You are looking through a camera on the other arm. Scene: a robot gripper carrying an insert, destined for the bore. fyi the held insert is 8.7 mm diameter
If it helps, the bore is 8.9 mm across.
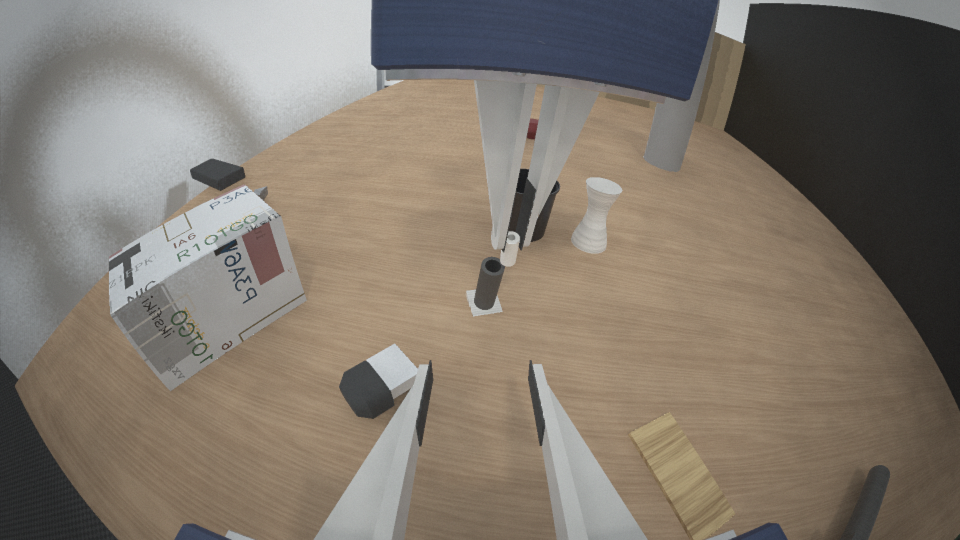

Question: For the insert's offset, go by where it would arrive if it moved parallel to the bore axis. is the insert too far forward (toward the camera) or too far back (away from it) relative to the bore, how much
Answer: too far back, 2.9 mm

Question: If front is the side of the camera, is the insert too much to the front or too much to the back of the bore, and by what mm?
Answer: Too much to the back, 2.9 mm.

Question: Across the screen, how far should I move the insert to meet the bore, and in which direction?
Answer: 7.0 mm to the left

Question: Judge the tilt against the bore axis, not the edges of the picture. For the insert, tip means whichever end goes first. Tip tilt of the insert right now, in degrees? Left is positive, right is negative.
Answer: -4.4°

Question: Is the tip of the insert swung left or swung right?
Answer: It's swung right.

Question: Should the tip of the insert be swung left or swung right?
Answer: It should be swung left.
